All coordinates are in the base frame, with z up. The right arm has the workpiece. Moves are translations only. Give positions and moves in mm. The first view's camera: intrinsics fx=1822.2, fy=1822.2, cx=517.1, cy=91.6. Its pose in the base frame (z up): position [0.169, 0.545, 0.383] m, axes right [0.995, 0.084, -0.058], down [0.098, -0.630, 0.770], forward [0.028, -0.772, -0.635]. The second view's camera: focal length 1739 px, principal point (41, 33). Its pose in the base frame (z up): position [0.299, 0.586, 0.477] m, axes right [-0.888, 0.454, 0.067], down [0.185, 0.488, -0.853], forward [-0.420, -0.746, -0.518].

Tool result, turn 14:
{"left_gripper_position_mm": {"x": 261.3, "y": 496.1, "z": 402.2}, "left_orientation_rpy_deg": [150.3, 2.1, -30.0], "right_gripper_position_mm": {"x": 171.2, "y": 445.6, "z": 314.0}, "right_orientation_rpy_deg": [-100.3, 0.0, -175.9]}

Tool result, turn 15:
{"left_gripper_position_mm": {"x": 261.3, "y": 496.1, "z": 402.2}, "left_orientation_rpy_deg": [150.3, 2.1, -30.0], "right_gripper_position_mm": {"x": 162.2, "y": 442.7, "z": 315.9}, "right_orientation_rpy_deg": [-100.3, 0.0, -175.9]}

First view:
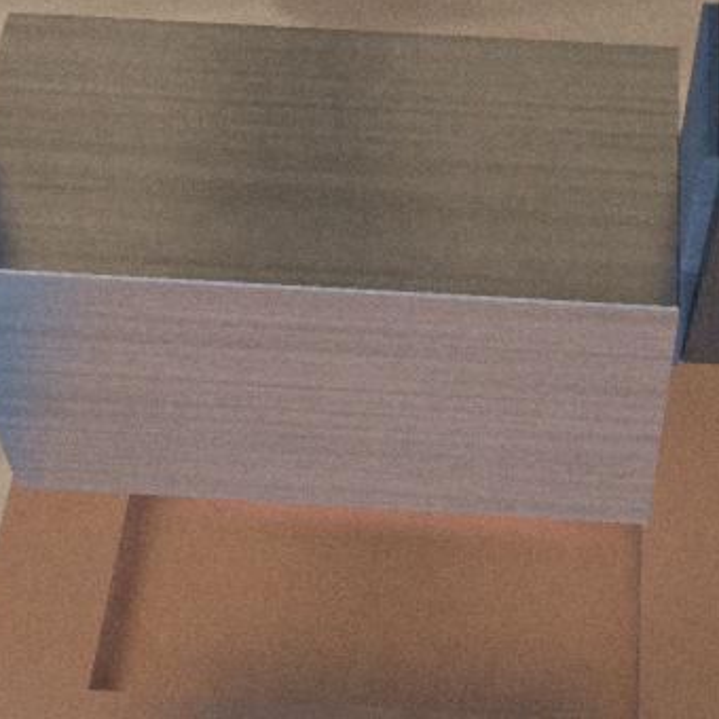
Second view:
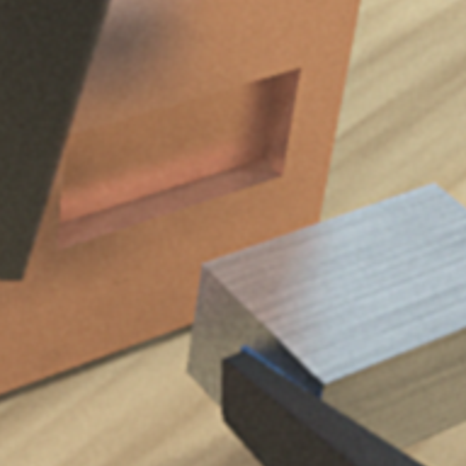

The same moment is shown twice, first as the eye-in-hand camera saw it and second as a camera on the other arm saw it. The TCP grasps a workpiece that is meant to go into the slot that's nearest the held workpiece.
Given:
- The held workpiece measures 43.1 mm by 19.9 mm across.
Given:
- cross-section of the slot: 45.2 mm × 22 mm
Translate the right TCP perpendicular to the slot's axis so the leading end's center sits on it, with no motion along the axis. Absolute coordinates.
{"x": 162.7, "y": 442.7, "z": 316.1}
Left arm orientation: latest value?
[150.3, 2.1, -30.0]
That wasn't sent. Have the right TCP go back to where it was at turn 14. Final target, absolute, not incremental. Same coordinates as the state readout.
{"x": 171.2, "y": 445.6, "z": 314.0}
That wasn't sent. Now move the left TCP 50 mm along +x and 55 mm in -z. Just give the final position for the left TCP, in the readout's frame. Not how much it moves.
{"x": 311.3, "y": 496.1, "z": 347.2}
